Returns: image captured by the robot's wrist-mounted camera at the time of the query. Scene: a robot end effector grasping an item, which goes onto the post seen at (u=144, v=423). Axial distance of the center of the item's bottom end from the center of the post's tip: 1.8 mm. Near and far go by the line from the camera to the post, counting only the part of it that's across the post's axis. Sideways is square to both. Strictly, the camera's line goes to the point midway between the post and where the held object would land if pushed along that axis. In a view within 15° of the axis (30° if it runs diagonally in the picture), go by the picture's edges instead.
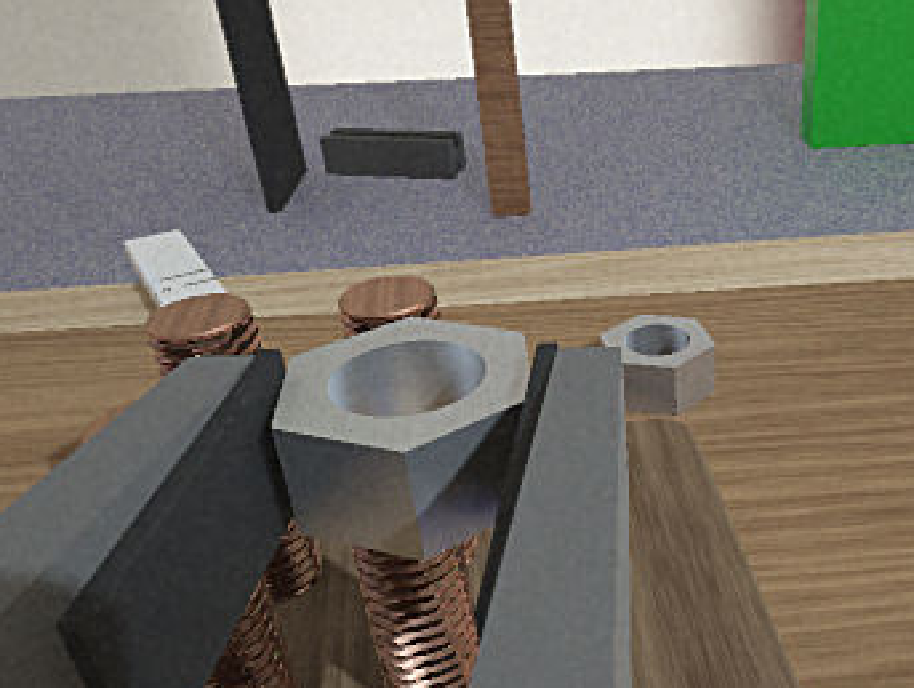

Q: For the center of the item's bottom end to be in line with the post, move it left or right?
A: left
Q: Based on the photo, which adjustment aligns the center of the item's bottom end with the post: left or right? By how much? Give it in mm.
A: 28.4 mm left
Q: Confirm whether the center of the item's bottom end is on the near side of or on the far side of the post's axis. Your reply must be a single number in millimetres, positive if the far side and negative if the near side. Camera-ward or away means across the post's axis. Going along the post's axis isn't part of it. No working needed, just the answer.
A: -32.2
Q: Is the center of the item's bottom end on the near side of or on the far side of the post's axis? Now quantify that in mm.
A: 32.2 mm to the near side
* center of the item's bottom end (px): (426, 479)
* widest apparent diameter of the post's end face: 129 px
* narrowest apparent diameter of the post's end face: 53 px
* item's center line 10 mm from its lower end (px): (413, 404)
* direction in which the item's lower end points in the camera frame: [0.00, 0.86, 0.51]
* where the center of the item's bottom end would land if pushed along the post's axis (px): (429, 491)
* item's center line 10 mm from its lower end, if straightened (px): (412, 405)
